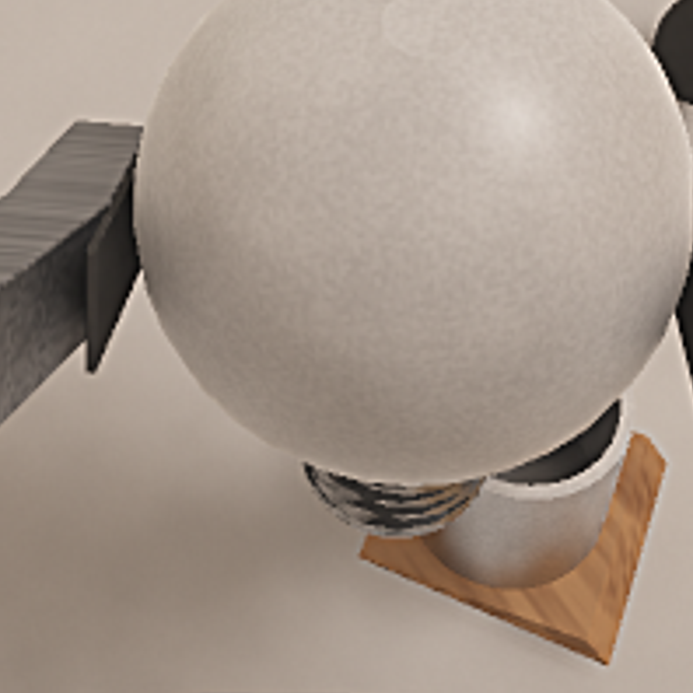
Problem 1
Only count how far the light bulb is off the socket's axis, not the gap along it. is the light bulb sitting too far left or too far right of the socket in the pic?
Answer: too far left
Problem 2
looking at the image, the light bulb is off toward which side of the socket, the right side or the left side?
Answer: the left side
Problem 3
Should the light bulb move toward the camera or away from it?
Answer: away
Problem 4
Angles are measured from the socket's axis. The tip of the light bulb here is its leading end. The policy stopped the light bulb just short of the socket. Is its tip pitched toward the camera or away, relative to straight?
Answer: Its tip is pitched away from the camera.
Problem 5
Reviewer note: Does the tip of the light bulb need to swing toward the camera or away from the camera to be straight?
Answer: The tip needs to swing 3° toward the camera.
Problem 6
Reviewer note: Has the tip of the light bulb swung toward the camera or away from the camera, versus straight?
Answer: The tip has swung 3° away from the camera.
